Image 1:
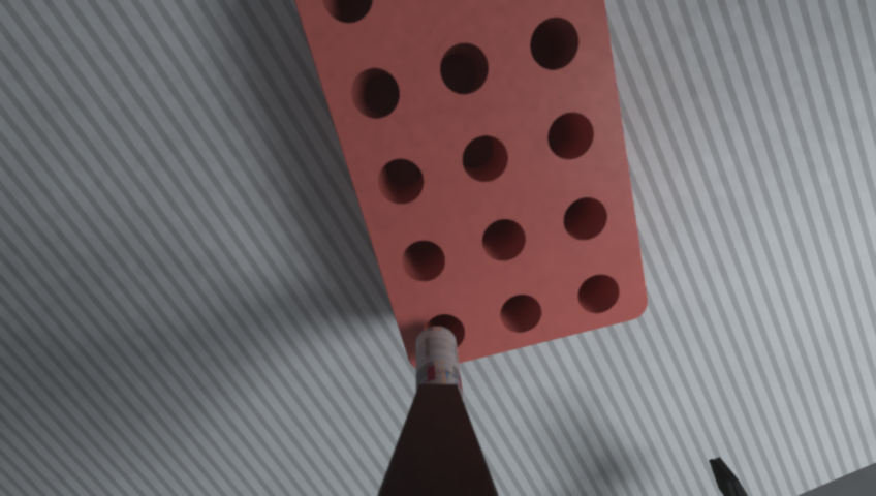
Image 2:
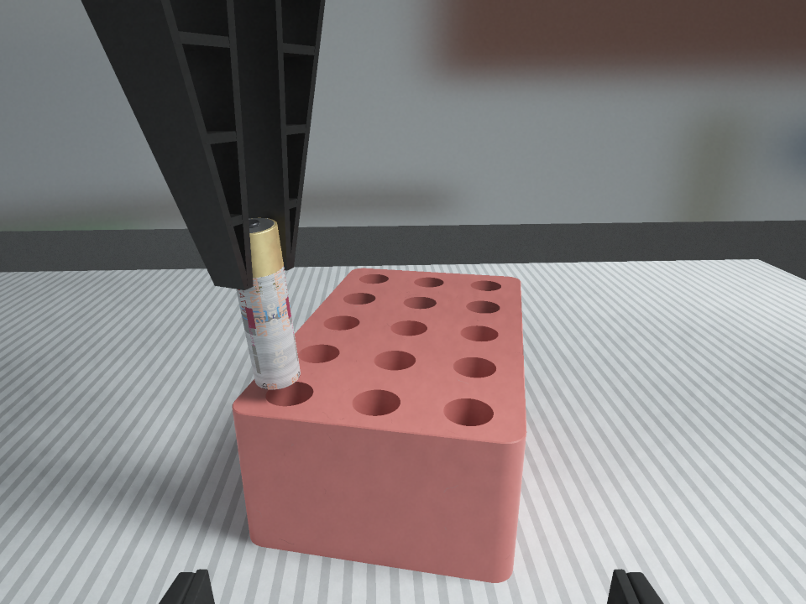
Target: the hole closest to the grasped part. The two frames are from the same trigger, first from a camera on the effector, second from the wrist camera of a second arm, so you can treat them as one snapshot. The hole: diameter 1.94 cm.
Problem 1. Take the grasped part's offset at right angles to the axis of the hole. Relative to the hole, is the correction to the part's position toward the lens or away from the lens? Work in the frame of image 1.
Toward the lens
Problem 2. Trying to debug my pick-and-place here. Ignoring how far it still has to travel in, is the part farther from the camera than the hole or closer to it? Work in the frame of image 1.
Farther
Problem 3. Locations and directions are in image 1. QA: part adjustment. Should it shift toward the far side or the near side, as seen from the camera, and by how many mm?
Near side, 0.9 mm
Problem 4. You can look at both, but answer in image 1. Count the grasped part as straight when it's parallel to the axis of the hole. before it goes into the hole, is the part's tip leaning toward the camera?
yes
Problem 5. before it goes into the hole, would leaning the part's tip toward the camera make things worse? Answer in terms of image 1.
yes
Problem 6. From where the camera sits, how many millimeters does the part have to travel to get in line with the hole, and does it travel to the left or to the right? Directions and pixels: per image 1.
4.3 mm, to the right
